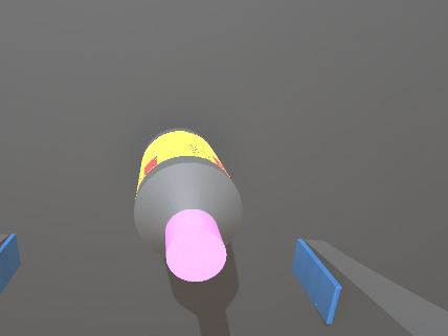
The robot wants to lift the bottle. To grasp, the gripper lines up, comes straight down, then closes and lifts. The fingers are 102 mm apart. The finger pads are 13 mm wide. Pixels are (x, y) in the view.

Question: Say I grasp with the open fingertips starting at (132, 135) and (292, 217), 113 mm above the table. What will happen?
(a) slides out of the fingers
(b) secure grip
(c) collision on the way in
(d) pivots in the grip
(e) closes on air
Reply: a
